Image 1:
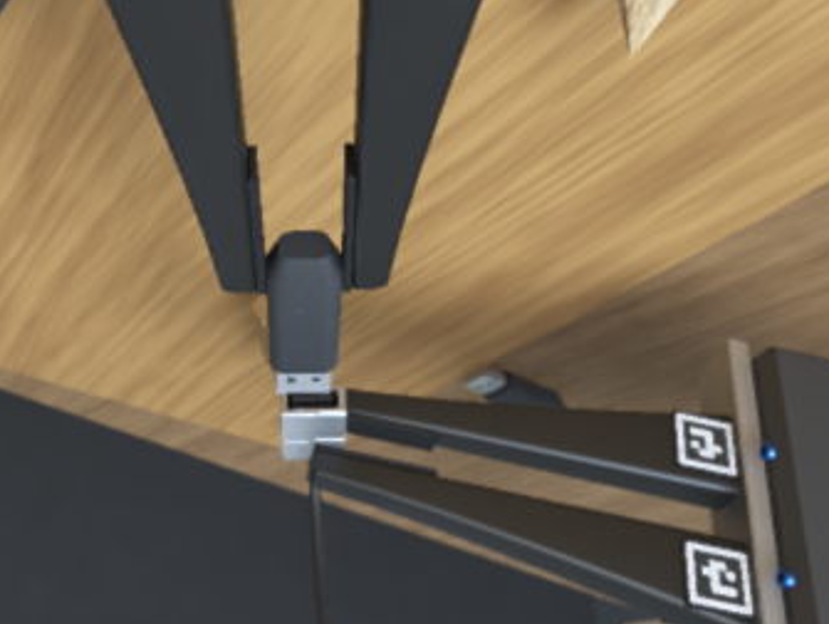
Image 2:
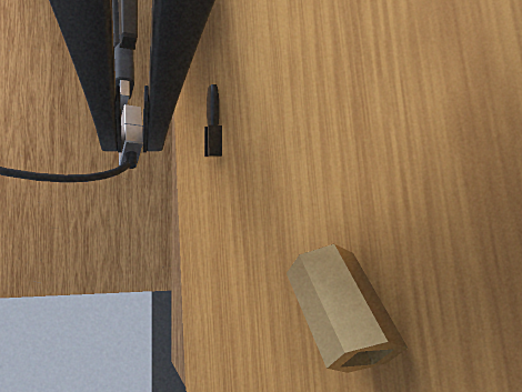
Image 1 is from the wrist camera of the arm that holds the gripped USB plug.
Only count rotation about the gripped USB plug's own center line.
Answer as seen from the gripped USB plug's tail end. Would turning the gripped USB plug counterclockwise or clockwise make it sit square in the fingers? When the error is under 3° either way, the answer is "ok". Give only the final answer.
ok

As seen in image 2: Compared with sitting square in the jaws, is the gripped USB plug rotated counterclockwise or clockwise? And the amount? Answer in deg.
0°
